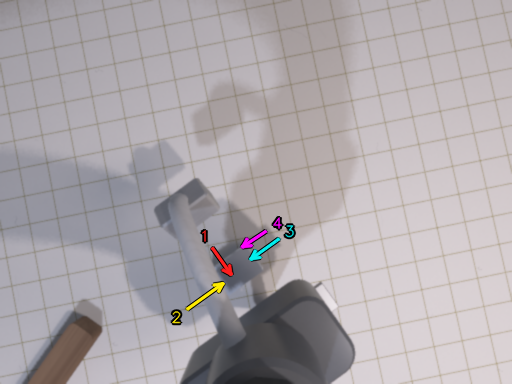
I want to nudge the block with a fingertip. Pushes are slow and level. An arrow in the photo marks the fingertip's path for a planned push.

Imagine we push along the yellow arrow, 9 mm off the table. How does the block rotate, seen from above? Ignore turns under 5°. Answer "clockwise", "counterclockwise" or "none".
none
